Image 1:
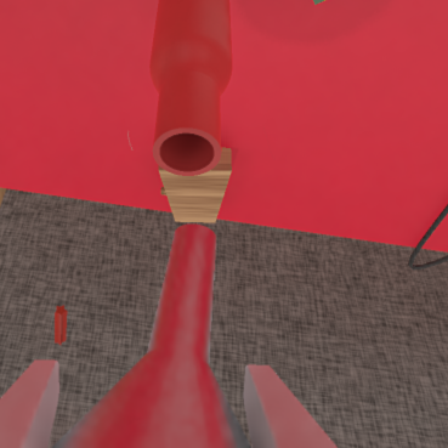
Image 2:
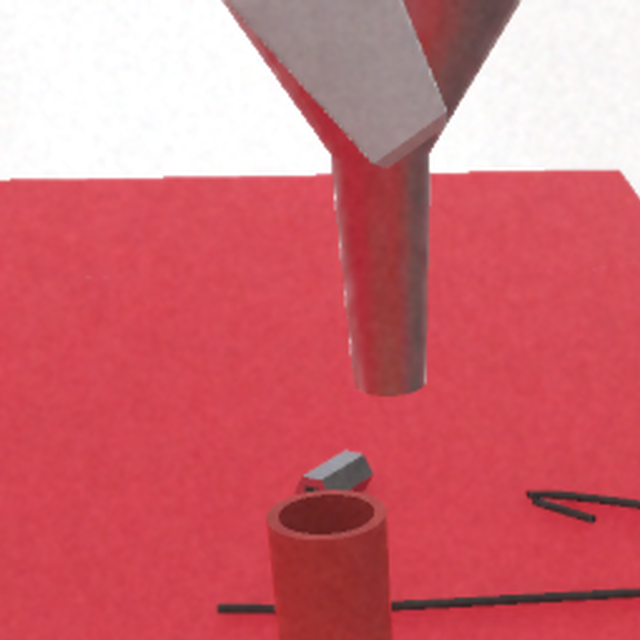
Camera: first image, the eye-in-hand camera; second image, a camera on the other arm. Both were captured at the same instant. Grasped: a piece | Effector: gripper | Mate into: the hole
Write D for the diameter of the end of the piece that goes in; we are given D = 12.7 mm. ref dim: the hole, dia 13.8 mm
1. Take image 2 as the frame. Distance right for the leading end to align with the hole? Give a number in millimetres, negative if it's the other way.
-10

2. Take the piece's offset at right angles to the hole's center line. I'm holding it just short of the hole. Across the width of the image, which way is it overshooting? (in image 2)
To the right.

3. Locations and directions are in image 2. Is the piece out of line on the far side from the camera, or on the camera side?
On the far side from the camera, 4 mm.

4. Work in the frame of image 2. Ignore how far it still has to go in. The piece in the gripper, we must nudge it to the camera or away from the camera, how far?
To the camera, 4 mm.

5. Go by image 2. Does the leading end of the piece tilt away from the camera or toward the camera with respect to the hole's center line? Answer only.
away

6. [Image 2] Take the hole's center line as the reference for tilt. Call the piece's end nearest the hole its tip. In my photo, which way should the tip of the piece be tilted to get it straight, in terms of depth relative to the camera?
Toward the camera

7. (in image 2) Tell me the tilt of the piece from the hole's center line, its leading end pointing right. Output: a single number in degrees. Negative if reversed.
0.1

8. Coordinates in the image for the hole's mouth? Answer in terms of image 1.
[186, 153]

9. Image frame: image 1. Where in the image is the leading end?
[195, 236]

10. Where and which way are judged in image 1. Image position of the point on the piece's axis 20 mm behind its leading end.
[184, 312]

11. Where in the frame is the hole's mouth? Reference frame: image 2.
[326, 513]

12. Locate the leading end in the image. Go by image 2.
[390, 381]

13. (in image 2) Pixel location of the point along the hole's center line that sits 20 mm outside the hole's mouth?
[316, 379]

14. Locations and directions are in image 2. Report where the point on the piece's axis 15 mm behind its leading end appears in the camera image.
[385, 276]

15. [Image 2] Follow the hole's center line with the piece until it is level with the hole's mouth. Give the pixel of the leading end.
[395, 500]

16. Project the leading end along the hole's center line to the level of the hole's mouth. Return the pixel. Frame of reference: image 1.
[196, 180]
